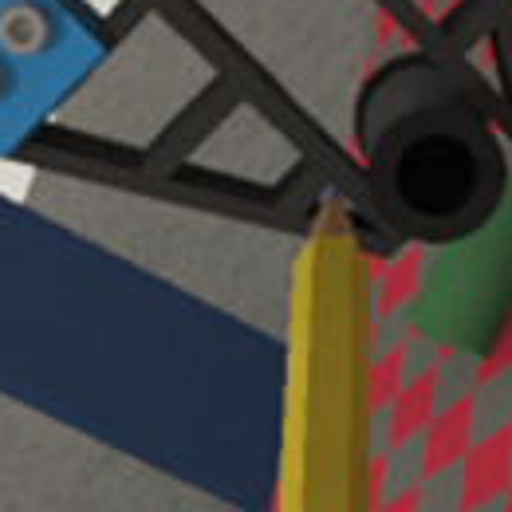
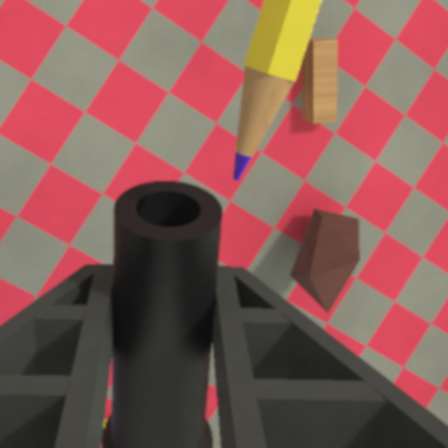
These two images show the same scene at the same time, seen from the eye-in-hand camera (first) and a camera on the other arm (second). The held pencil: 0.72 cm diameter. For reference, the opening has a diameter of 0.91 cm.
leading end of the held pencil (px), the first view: [333, 190]
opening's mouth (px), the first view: [437, 175]
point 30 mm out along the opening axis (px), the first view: [453, 230]
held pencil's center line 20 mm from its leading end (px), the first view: [330, 301]
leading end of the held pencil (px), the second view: [235, 179]
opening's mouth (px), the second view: [168, 208]
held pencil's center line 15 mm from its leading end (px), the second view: [273, 62]
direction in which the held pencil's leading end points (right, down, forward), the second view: [-0.29, 0.95, 0.10]
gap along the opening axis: 9.4 mm
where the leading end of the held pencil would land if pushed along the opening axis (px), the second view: [229, 244]
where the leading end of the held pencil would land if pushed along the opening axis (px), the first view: [334, 175]

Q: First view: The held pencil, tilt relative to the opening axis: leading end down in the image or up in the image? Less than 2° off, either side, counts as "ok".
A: up

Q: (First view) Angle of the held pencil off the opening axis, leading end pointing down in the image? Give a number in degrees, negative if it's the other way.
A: -21

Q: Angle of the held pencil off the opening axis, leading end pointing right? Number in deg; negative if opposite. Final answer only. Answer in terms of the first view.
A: 0

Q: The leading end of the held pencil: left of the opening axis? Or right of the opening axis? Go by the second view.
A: right

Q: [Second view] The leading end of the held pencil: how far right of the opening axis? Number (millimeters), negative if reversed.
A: 8.5

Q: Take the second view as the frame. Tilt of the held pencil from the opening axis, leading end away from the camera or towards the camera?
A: towards

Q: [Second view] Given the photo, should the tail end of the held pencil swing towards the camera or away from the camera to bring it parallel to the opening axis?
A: towards
